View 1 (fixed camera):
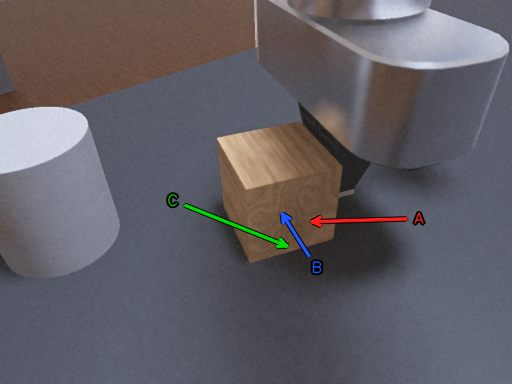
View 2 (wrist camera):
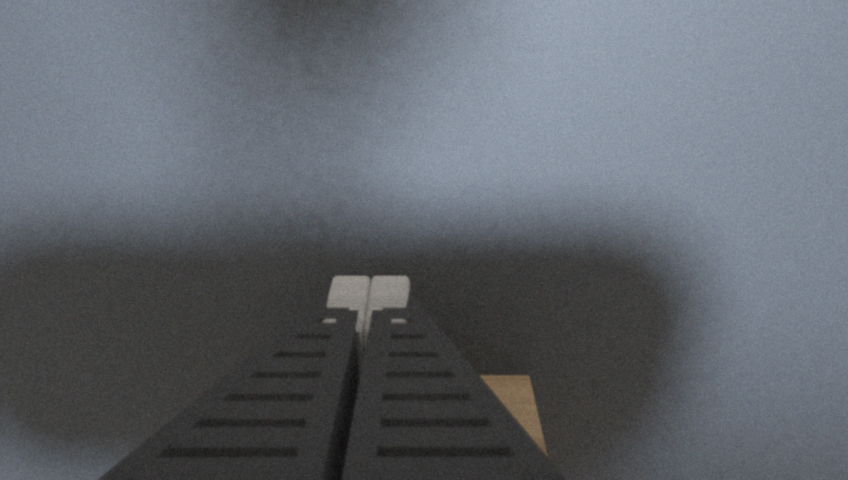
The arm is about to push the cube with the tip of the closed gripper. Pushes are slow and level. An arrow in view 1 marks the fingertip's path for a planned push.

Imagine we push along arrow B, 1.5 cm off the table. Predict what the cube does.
It slides along with almost no turn.
